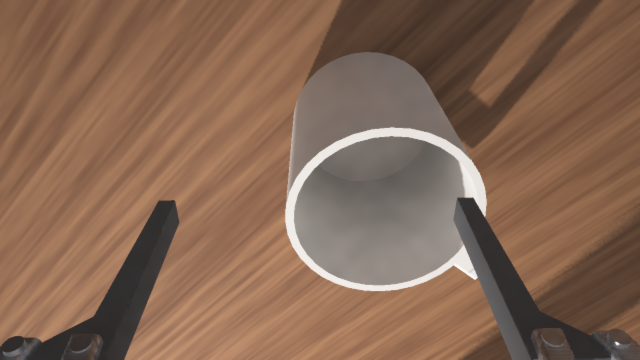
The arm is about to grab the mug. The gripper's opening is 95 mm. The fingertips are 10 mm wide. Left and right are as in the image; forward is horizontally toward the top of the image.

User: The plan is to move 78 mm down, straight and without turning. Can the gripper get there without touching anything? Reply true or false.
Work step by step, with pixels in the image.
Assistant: Path of the gripper's tip: [316, 210] to [315, 116]
Height above the table: 120 mm to 43 mm
After 46 mm, a finger hits the mug at [455, 159].
Answer: false
